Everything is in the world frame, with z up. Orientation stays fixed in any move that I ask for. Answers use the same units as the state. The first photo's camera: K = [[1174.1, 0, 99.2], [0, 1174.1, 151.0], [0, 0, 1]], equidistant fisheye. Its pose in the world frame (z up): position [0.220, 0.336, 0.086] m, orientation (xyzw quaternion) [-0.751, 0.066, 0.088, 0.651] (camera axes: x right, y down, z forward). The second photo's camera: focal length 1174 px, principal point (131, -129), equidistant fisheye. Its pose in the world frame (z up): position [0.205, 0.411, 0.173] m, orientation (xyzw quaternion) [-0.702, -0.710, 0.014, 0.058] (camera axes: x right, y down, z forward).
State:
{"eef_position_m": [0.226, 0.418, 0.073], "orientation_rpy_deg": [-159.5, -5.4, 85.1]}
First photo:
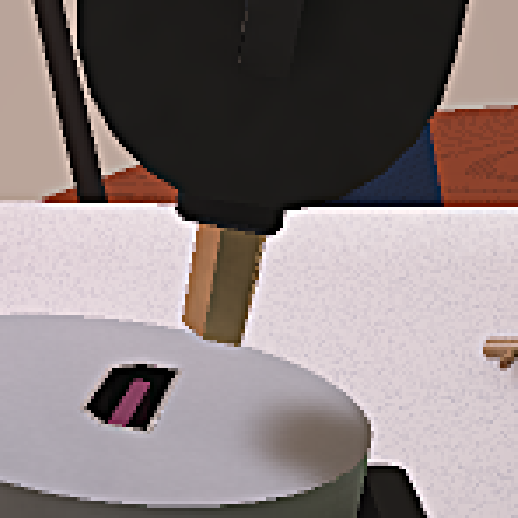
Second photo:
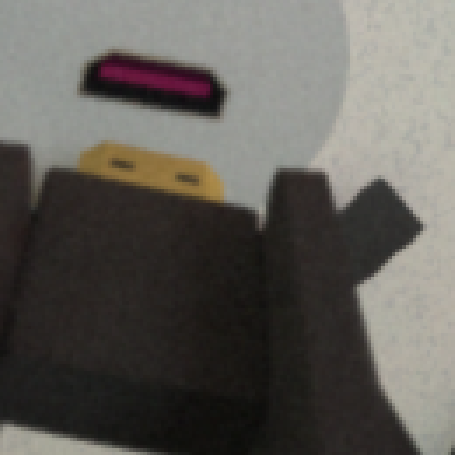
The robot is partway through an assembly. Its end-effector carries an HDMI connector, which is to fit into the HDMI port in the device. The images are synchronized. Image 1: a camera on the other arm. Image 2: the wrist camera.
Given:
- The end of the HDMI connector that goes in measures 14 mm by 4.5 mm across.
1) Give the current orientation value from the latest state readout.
[-159.5, -5.4, 85.1]
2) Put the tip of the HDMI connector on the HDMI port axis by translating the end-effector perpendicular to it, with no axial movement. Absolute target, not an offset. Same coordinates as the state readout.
[0.221, 0.419, 0.075]
